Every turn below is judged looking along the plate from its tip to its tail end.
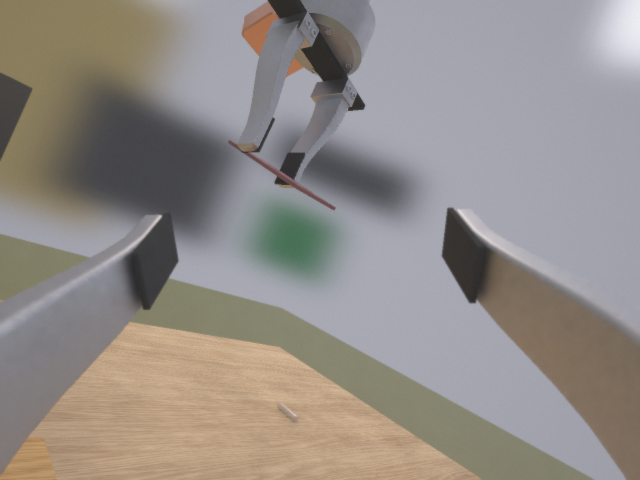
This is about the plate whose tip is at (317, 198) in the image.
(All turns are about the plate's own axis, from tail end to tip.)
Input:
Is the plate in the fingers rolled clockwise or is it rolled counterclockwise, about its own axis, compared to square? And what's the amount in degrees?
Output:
counterclockwise, 11.6 degrees

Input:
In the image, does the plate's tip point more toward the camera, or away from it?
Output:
toward
